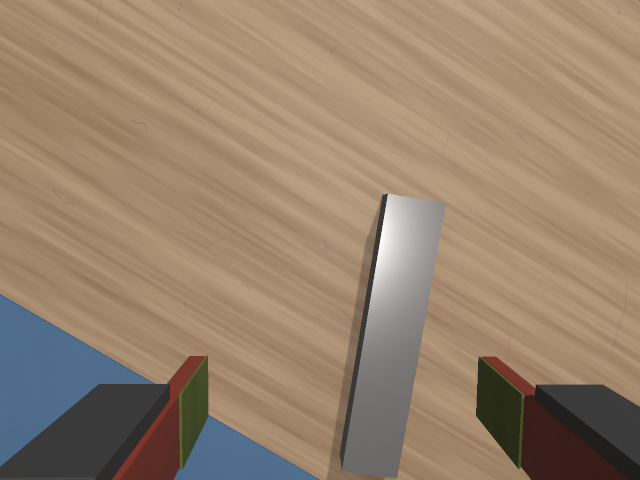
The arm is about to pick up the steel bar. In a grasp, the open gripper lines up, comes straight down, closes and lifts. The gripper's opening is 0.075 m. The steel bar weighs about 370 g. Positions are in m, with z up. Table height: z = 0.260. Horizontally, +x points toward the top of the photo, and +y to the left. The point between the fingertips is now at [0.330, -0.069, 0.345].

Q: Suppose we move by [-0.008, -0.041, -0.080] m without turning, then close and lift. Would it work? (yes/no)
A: yes

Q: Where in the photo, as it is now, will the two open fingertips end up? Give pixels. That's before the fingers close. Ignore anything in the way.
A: [336, 329] and [493, 330]
